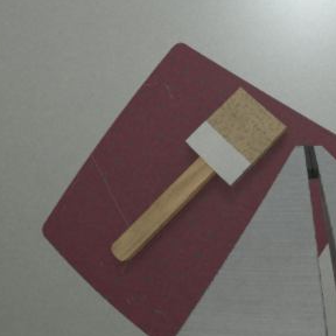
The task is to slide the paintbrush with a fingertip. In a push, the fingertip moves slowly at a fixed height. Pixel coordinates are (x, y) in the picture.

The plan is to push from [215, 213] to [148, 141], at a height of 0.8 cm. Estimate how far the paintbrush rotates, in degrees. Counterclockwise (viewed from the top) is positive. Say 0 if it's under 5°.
-42
